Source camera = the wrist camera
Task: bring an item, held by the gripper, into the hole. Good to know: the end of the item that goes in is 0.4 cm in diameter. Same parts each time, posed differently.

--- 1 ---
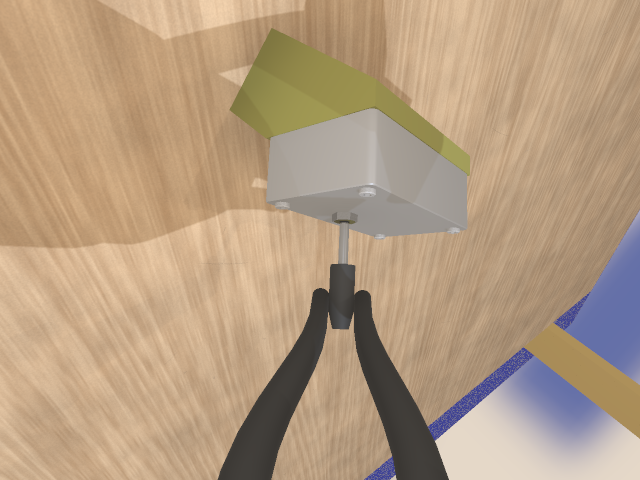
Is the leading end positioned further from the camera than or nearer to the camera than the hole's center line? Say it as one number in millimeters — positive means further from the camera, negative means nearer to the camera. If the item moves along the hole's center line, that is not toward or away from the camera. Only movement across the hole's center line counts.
0.0
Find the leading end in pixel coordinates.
x=344, y=222
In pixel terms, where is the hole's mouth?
x=344, y=221
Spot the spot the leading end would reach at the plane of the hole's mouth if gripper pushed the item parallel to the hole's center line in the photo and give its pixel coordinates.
x=344, y=221
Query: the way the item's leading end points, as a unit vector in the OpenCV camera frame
[0.05, -0.98, 0.17]

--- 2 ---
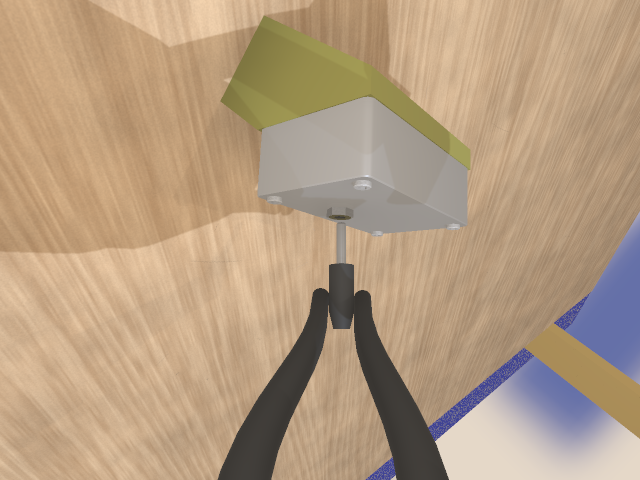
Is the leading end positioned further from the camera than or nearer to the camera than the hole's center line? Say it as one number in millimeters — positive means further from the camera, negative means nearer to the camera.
8.8
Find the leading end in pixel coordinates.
x=341, y=223
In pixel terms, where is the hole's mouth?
x=339, y=217
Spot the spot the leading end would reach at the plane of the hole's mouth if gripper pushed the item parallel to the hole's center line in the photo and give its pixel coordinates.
x=341, y=222
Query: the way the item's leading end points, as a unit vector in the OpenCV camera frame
[0.01, -0.98, 0.20]

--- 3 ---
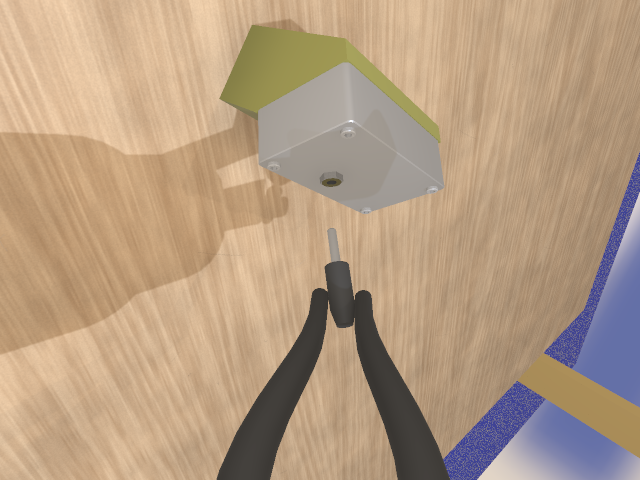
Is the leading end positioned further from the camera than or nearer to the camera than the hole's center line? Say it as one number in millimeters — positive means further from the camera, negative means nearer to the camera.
-0.9
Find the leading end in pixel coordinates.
x=331, y=229
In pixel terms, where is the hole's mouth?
x=331, y=182
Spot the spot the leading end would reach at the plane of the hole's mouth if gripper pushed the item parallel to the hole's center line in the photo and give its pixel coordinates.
x=328, y=181
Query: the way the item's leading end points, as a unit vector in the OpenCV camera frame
[-0.11, -0.88, 0.47]

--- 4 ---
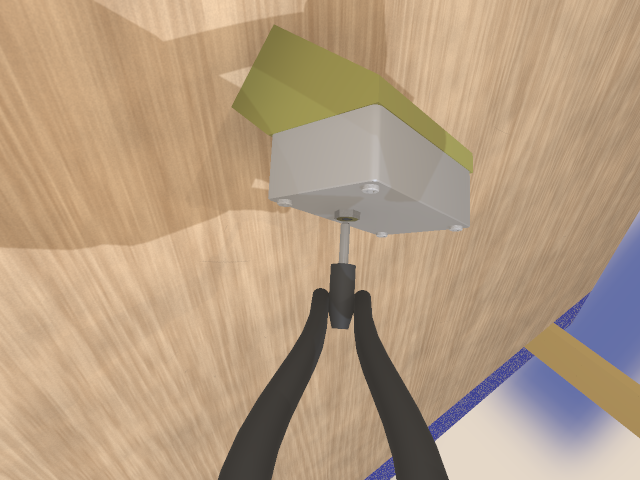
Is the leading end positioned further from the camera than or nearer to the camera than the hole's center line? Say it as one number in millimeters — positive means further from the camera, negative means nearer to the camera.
2.3
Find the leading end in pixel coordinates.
x=345, y=223
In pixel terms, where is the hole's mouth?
x=347, y=219
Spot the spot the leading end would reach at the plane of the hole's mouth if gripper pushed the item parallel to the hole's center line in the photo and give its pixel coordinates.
x=345, y=220
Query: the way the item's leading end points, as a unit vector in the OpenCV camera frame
[0.06, -0.98, 0.21]

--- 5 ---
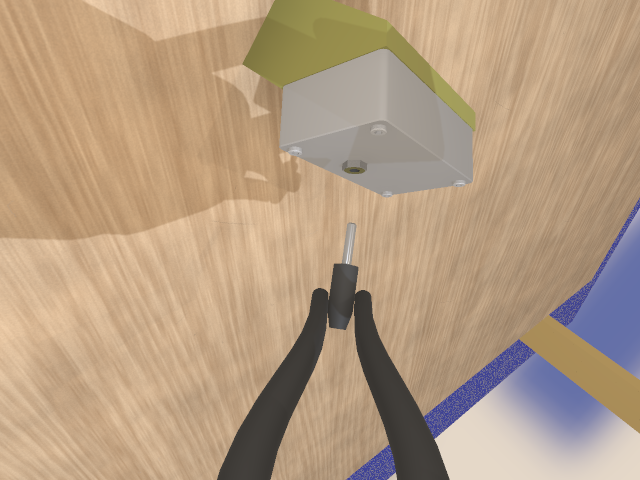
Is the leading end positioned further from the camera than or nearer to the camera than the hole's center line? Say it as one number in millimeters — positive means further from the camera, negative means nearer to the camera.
-2.2
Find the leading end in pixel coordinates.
x=352, y=223
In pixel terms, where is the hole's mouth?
x=354, y=170
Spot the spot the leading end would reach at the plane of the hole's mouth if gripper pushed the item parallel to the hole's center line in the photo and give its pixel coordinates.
x=354, y=168
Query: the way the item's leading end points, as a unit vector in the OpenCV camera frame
[0.15, -0.98, 0.17]

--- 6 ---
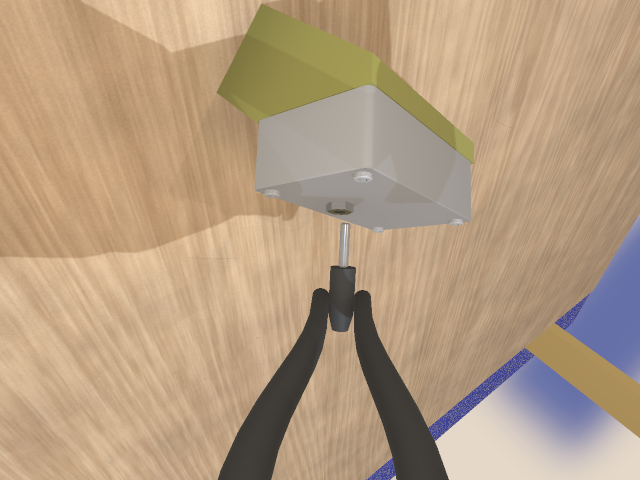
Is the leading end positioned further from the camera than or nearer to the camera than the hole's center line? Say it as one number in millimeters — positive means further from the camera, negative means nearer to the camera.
5.7
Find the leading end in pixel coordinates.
x=345, y=222
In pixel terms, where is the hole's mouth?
x=339, y=212
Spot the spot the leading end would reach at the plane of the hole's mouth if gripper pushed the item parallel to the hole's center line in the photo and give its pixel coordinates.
x=345, y=215
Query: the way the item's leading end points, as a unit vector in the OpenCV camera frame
[0.05, -1.00, -0.08]

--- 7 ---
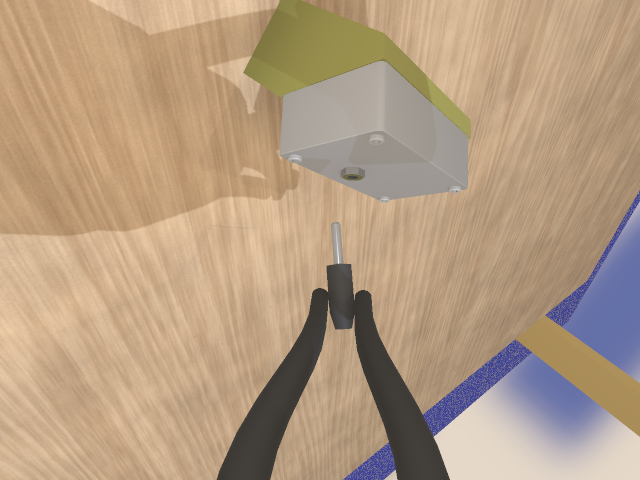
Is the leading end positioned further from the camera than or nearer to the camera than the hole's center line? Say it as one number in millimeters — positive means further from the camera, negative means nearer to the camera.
-7.6
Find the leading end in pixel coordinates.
x=335, y=222
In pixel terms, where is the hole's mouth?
x=352, y=177
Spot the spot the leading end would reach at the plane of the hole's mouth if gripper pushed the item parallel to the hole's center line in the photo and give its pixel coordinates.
x=337, y=171
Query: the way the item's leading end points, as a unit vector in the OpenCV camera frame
[-0.07, -0.98, 0.17]

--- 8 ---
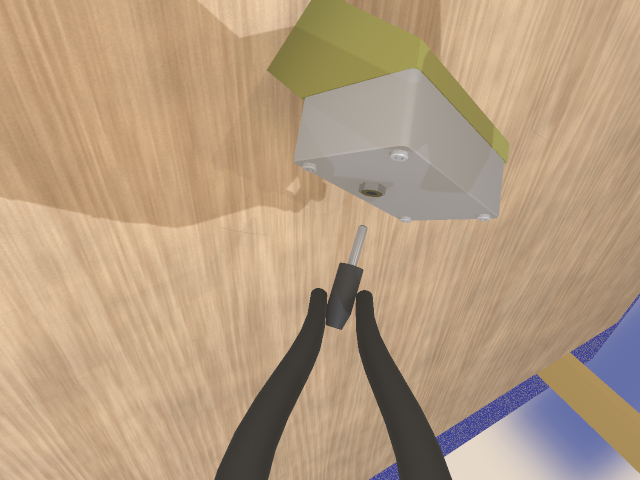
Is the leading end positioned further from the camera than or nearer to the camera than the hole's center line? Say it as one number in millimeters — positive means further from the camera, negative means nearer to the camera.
8.7
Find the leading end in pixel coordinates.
x=363, y=226
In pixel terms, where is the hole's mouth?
x=371, y=193
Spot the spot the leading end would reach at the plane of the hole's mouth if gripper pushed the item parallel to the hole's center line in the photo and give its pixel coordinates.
x=367, y=198
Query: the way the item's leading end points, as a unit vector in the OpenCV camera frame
[0.29, -0.94, 0.18]
